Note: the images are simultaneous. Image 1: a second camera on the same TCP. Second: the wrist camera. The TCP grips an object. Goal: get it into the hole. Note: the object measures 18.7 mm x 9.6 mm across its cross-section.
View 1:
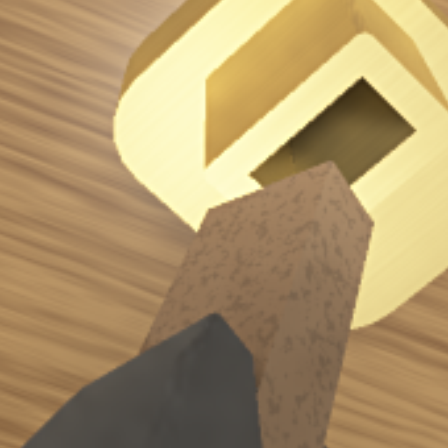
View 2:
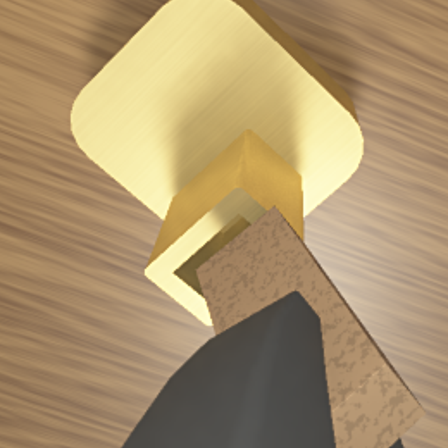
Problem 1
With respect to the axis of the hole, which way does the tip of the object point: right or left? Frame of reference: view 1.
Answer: Right
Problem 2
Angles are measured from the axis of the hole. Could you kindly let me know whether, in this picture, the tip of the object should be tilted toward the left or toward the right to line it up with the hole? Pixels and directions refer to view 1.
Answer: The tip should be tilted toward the left.
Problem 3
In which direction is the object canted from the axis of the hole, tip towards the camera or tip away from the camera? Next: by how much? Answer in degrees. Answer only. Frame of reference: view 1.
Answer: Towards, 4°
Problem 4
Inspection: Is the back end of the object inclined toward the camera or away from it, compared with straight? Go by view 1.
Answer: The back end is inclined 4° away from the camera.
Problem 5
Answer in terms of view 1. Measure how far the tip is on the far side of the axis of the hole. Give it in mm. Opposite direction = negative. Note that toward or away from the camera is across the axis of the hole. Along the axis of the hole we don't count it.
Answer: 4.0
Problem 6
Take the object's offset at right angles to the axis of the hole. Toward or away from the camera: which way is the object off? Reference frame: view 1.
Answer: Away from the camera
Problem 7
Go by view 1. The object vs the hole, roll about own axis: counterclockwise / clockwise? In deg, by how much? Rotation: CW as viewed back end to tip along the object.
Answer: Clockwise, 10°
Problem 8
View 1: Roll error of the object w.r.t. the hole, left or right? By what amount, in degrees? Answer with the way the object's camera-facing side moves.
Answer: Right, 10°
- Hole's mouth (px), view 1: (332, 152)
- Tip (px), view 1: (288, 215)
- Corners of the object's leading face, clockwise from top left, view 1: (207, 208), (331, 159), (374, 222), (249, 265)
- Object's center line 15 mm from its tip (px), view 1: (257, 301)
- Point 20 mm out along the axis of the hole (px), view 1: (355, 243)
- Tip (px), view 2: (250, 254)
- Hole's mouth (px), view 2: (223, 259)
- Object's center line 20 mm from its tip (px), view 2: (278, 310)
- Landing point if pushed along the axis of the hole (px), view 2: (252, 236)
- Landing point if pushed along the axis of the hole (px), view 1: (285, 189)
